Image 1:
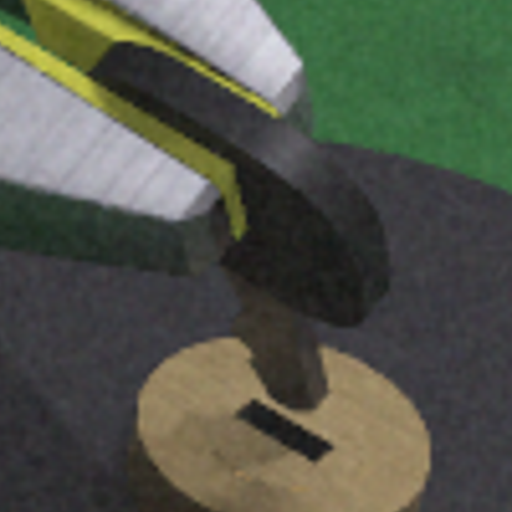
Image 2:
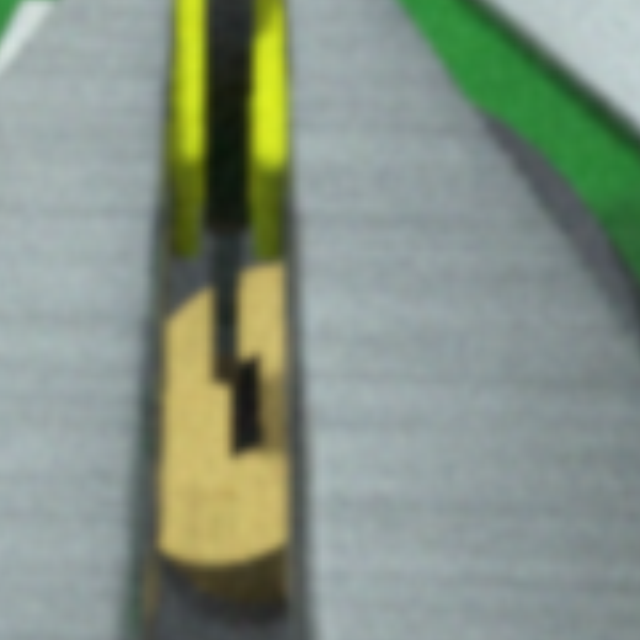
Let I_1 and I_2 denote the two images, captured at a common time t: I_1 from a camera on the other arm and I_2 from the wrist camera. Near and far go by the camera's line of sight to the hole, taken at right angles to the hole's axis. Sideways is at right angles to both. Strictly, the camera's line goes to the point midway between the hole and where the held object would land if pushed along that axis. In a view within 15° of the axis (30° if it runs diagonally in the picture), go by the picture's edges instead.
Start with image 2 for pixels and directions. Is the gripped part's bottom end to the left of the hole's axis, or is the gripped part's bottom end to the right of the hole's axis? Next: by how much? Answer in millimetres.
Right, 0.6 mm
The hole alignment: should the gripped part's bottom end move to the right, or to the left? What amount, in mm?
Left, 0.6 mm
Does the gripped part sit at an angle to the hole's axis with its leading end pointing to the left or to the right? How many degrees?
Left, 26°
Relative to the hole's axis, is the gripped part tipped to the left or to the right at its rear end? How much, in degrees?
Right, 26°
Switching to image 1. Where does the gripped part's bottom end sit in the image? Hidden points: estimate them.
[288, 394]
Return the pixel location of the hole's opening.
[283, 431]
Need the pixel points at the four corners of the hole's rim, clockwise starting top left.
[232, 415], [253, 398], [335, 446], [314, 464]
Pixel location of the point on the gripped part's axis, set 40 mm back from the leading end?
[225, 152]
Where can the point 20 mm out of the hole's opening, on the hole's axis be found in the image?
[329, 228]
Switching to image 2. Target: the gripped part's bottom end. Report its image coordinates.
[225, 373]
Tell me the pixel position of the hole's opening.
[245, 405]
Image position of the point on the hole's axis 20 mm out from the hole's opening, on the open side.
[104, 256]
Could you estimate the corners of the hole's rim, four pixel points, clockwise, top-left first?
[228, 364], [260, 353], [263, 449], [229, 460]
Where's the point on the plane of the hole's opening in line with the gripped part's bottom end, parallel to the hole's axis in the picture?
[253, 402]
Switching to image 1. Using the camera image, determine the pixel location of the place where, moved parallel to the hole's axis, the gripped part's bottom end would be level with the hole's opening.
[279, 435]
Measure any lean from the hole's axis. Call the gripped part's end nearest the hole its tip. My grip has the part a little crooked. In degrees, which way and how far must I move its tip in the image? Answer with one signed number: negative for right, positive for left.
11°
